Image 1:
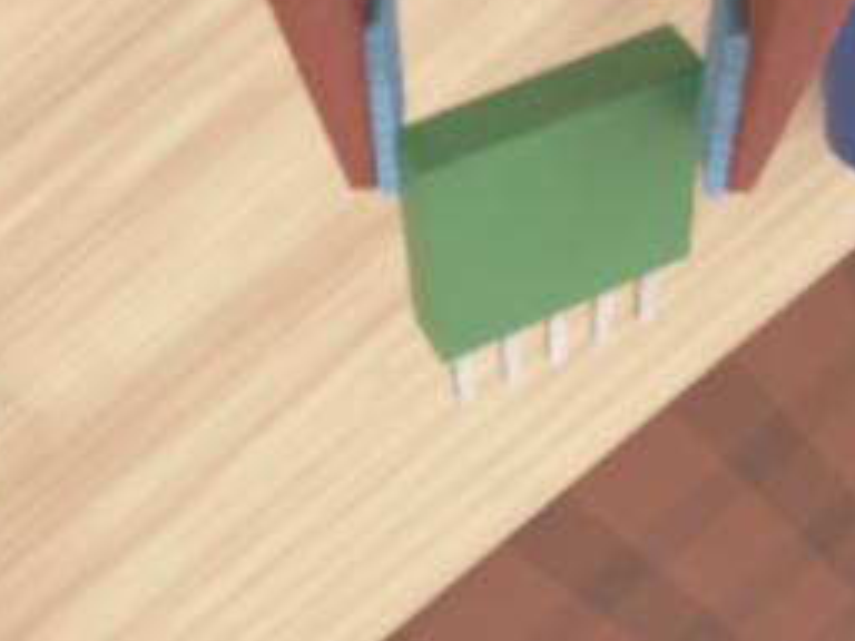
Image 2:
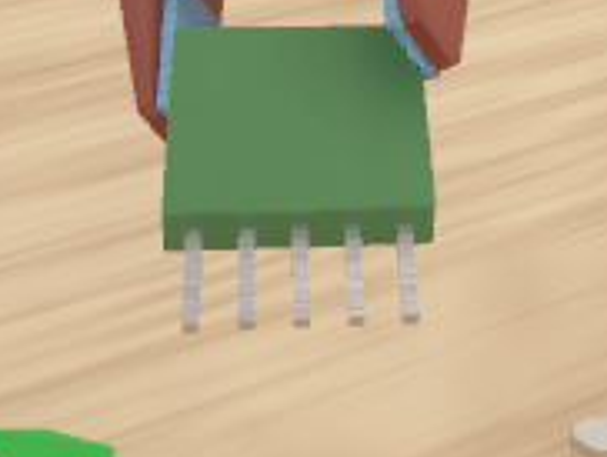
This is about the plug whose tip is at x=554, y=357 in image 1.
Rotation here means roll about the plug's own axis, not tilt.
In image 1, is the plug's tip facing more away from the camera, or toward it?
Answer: away
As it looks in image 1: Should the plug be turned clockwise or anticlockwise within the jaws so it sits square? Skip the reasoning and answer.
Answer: clockwise
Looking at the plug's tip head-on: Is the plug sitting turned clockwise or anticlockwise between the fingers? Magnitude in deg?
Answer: clockwise, 28°
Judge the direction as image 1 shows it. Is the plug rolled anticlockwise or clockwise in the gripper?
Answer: anticlockwise
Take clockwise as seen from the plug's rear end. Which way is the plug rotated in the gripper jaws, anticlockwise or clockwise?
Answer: anticlockwise
